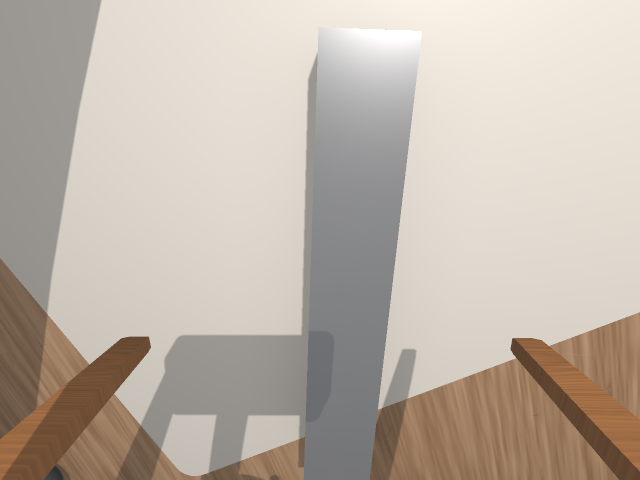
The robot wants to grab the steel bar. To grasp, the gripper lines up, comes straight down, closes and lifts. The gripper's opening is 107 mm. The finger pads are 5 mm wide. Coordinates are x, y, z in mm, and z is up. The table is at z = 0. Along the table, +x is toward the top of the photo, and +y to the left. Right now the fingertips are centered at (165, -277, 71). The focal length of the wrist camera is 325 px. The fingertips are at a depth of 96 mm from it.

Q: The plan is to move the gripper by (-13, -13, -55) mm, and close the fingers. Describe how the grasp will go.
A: It's held firmly, and lifts cleanly.

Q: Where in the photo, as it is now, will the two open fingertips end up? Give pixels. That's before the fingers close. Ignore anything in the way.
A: (241, 295) and (469, 296)

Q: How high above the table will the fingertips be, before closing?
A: 16 mm
